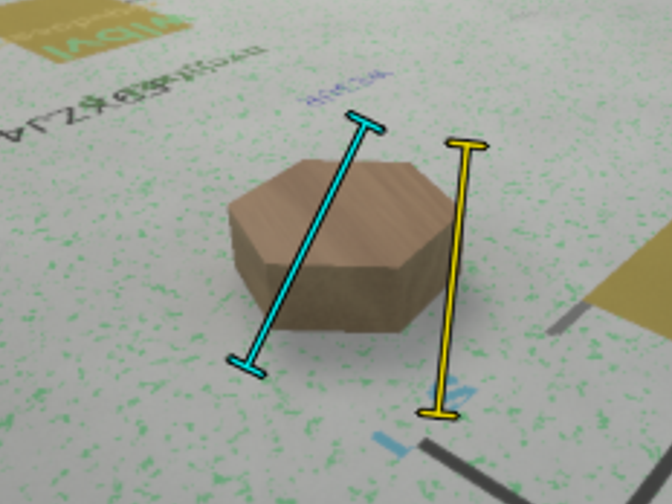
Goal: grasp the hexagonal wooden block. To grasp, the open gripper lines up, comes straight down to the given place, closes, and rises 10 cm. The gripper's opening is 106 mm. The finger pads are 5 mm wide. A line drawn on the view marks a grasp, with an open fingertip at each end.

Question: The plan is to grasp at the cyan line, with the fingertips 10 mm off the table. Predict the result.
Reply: It's held firmly, and lifts cleanly.
